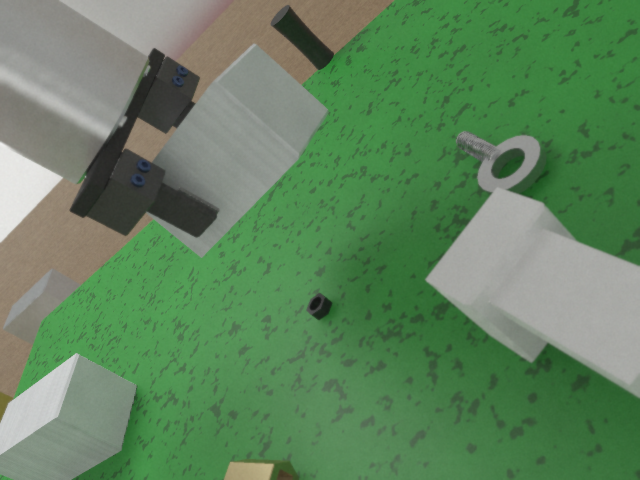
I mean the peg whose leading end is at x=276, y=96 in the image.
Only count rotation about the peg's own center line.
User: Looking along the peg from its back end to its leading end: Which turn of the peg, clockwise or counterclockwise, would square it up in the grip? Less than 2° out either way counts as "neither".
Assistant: clockwise

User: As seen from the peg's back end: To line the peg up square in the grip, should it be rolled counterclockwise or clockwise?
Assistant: clockwise

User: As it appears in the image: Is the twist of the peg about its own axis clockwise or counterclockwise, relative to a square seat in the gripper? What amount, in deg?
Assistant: 16° clockwise
